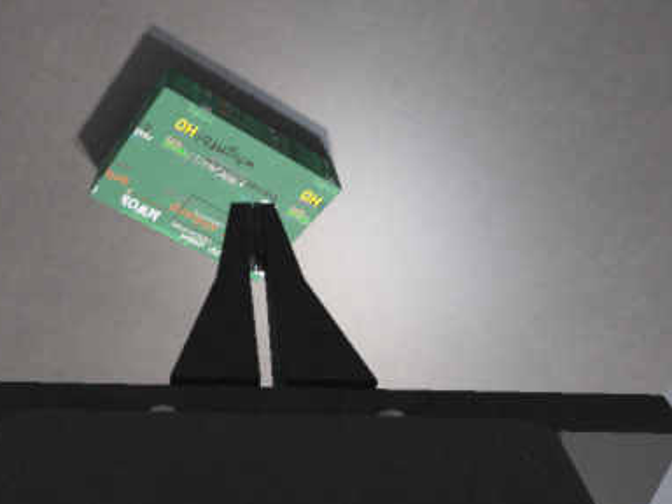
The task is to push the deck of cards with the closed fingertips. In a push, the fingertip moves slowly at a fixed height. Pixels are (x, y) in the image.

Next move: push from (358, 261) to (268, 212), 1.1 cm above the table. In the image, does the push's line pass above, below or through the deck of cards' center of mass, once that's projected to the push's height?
Through it

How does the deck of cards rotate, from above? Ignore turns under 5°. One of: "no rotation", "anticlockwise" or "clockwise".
no rotation
